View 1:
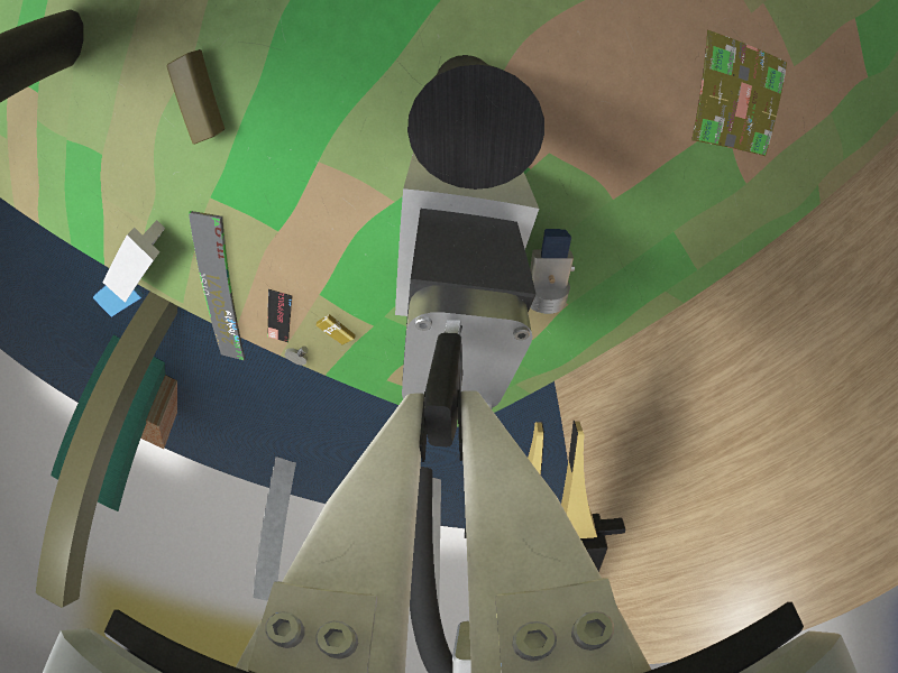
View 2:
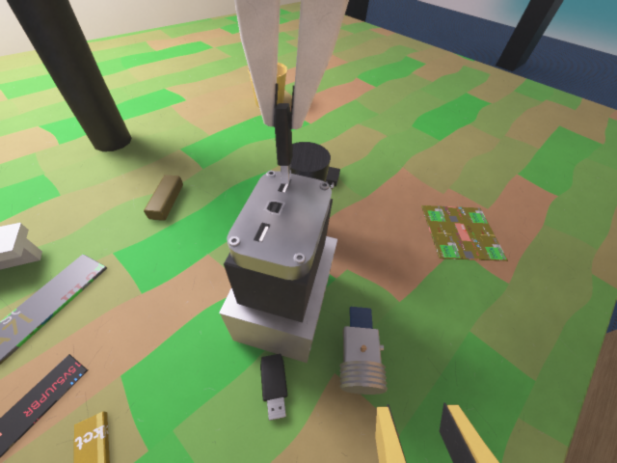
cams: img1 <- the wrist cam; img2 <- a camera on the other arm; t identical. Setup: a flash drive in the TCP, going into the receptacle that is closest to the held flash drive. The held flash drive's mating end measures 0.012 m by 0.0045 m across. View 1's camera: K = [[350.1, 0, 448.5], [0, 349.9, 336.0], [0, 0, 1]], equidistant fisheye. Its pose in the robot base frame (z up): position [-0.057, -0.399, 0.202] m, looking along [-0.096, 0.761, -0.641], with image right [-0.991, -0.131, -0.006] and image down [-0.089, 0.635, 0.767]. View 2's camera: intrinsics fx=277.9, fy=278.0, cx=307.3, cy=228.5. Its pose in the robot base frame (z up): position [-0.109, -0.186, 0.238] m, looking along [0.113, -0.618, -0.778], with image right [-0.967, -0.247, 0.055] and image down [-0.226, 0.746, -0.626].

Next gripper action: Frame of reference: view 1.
Swing the flash drive's rear end 5.4 degrees to the right and 16.2 degrees further from the camera, pivoting on its leading end. Twist it 11.5 degrees clockwise, as seen from its rear end. Shift the flash drive 0.6 mm to the left and 3.1 mm further from the camera. Then push it straight in.
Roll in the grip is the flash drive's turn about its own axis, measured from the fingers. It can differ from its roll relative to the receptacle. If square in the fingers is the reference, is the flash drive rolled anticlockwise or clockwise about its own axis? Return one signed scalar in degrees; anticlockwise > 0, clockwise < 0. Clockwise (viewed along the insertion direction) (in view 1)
-1.2
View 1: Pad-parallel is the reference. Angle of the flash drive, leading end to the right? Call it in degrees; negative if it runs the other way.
+6.4
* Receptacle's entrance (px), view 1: (452, 336)
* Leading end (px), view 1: (454, 334)
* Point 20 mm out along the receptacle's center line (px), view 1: (452, 385)
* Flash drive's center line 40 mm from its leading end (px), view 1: (439, 423)
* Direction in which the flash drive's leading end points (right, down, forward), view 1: [0.10, -0.56, 0.82]
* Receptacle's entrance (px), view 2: (284, 185)
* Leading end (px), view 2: (286, 179)
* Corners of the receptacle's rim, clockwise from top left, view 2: (283, 177), (291, 179), (285, 193), (277, 191)
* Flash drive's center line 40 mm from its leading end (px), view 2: (282, 108)
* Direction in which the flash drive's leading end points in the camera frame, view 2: [0.01, 0.82, 0.57]
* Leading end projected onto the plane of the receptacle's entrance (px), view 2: (286, 181)
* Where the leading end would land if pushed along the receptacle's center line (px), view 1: (454, 330)
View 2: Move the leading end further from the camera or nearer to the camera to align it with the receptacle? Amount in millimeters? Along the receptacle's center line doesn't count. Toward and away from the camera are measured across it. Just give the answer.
Nearer, 3.0 mm
